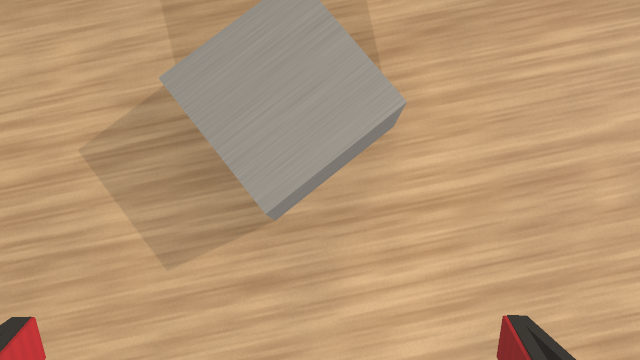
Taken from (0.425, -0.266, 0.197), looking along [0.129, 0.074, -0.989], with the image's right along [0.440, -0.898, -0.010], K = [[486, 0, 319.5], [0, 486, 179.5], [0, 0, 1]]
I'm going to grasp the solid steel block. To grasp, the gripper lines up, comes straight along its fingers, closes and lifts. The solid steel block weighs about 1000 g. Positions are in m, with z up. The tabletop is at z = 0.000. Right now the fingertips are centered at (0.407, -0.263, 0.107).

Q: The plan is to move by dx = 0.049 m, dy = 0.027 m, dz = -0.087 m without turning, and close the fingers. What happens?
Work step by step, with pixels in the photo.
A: Open fingertips: (181, 142) and (402, 141)
Their height above the table: 0.020 m
Way in: clear.
The fingers overlap it by 0.018 m from their tips.
They meet a corner or a slope.
That's too steep for friction to hold.
Answer: It slips out as the fingers close.

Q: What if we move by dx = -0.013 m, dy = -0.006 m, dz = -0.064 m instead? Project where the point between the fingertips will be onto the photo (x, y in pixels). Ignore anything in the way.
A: (291, 349)

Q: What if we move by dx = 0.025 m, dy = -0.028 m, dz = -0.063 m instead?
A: (408, 269)

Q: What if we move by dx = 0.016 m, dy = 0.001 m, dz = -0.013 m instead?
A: (309, 251)

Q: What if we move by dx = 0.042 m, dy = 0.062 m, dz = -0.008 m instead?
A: (103, 16)

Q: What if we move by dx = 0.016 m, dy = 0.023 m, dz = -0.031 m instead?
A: (228, 213)

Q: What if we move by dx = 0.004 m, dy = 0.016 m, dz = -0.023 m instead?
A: (225, 270)
